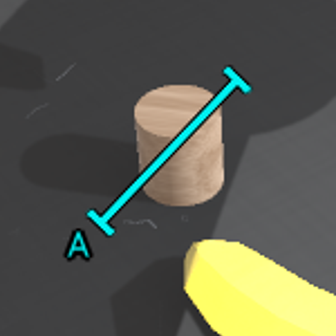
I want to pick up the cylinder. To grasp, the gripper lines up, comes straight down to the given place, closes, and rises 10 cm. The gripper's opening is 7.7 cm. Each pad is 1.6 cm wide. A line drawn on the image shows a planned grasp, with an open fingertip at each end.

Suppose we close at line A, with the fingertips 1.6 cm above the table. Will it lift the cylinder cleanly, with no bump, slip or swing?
Yes
